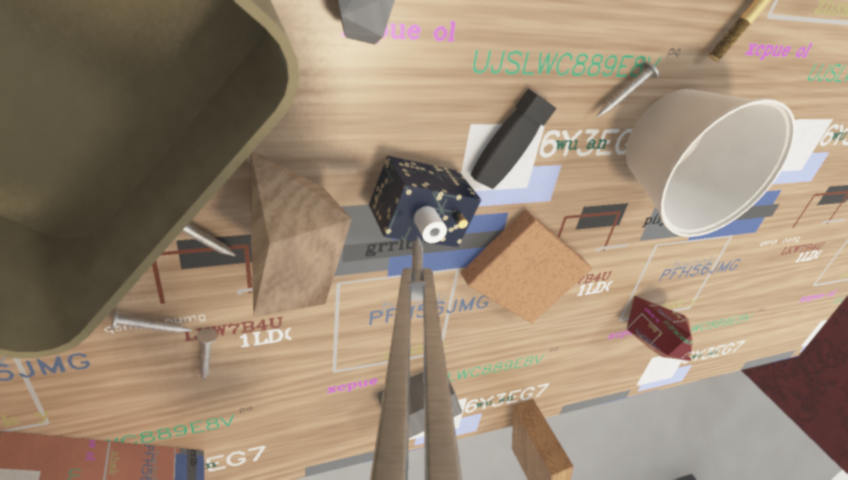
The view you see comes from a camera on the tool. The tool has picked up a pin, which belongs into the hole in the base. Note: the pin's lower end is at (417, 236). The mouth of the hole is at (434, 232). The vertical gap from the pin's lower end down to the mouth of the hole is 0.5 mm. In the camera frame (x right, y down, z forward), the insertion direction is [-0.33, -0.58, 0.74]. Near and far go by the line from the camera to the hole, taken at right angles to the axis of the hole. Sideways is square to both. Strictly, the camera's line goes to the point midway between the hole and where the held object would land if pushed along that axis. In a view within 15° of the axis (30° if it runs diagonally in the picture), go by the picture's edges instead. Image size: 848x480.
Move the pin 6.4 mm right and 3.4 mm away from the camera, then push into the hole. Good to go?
Not yet. Tilt the pin's rear end 17.2° right and 7.8° away from the camera, pivoting on its tip. Then make that move, and slide it straight in.

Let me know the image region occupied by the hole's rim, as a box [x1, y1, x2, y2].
[429, 227, 440, 237]

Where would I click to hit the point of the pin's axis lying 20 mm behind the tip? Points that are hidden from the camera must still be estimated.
(417, 270)

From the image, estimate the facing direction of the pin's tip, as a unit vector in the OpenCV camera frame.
[-0.01, -0.62, 0.79]

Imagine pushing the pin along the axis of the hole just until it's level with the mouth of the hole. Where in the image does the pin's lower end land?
(417, 235)
